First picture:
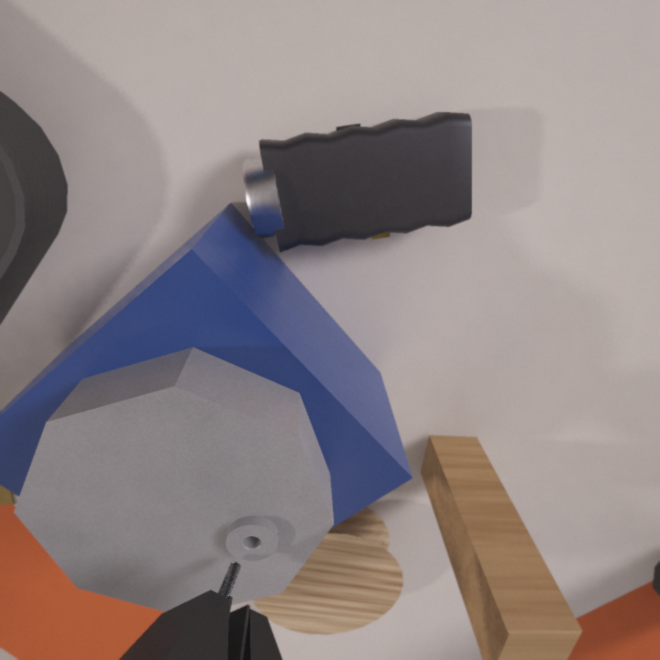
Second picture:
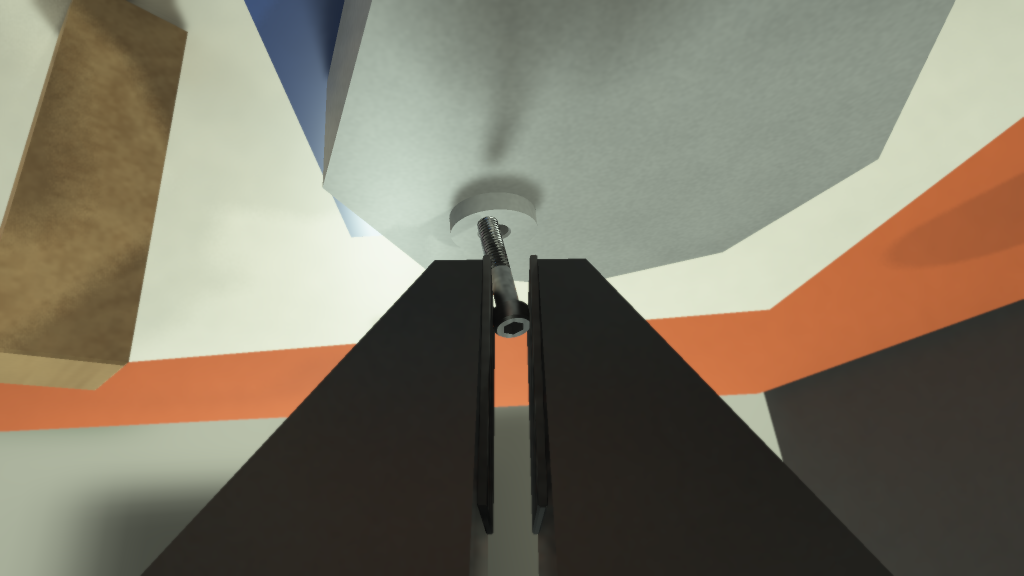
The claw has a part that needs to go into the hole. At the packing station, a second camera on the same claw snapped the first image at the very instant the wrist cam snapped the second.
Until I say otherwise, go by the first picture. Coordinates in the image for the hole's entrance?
(251, 543)
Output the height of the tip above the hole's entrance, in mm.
2
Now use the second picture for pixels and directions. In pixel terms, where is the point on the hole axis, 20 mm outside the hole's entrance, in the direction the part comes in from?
(506, 361)
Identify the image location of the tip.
(487, 223)
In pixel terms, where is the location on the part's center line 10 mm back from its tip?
(501, 278)
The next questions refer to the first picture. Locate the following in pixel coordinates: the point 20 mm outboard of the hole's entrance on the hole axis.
(242, 623)
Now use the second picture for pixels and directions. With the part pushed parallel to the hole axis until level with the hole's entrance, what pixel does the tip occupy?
(486, 210)
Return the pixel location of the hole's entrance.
(494, 232)
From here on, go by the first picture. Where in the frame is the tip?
(236, 564)
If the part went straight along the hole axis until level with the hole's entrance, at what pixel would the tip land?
(237, 557)
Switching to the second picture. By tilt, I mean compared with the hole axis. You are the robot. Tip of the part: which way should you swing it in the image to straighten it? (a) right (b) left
a
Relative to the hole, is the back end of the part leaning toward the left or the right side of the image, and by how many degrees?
Toward the right side, 6 degrees
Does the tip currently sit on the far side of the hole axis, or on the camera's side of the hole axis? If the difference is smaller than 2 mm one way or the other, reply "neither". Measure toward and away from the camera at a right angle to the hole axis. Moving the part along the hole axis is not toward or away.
camera's side
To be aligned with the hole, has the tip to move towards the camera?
no
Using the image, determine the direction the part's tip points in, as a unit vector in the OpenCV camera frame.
[-0.20, -0.78, 0.60]
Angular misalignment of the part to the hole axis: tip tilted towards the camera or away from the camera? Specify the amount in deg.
15° away
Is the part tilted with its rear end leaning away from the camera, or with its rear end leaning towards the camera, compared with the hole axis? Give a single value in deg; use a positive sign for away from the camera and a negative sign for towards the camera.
-15
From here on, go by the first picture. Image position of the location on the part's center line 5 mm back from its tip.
(228, 583)
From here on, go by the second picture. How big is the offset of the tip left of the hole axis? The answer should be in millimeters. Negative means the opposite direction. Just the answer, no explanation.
1
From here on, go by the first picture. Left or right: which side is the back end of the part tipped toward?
Left
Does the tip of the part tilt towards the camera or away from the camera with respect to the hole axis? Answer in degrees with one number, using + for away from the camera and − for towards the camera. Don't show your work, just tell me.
-8
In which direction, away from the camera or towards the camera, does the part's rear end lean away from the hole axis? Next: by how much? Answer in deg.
8° away
